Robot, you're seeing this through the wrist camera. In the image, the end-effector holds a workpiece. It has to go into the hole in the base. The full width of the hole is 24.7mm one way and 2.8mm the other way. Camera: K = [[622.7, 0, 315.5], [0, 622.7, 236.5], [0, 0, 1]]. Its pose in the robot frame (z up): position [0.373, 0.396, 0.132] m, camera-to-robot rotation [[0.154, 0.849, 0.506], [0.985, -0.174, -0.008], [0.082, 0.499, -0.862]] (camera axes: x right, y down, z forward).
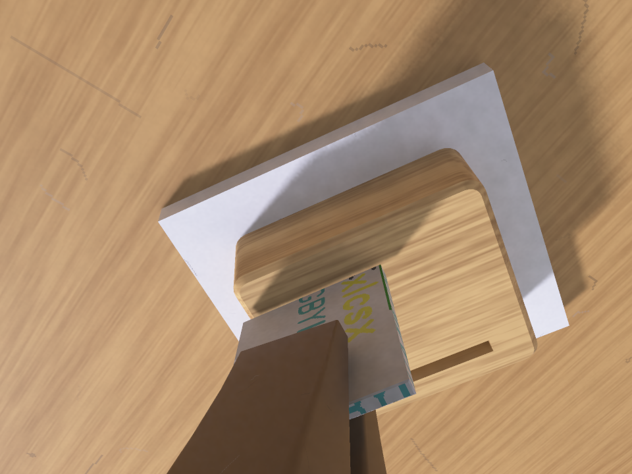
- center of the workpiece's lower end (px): [313, 298]
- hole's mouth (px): [425, 371]
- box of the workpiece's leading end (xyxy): [243, 263, 385, 332]
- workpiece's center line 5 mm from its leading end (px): [313, 313]
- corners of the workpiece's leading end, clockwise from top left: [243, 321], [380, 263], [385, 275], [249, 332]
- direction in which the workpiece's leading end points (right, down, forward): [0.00, -0.35, 0.94]
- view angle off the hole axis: 44.5°
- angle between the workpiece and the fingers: 12.2°
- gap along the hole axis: 1.6 mm
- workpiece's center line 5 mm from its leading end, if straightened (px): [316, 318]
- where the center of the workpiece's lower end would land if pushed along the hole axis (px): [312, 293]
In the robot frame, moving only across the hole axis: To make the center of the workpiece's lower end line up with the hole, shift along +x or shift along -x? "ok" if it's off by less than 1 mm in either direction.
+x
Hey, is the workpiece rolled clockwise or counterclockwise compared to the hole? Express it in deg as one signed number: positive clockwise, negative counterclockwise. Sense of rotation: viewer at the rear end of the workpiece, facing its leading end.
-0.6
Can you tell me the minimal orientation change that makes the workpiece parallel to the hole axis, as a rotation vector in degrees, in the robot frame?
[-3, 10, 0]
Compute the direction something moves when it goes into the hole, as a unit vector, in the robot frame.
[0.00, 0.00, -1.00]
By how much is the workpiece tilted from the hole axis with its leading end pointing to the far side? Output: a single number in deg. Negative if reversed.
10.5
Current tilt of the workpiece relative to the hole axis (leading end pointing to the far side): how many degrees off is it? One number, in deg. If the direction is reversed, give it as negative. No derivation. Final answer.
10.5
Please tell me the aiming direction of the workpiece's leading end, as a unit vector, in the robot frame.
[0.18, 0.05, -0.98]
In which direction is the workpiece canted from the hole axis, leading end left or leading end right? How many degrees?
right, 2.3°
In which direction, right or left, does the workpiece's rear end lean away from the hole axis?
left
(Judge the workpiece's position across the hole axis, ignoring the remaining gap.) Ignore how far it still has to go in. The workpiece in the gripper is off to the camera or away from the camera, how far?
To the camera, 22.3 mm.
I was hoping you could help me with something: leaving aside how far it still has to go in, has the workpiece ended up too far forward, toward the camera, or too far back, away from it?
forward
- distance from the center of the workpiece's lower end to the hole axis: 27.0 mm
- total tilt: 10.8°
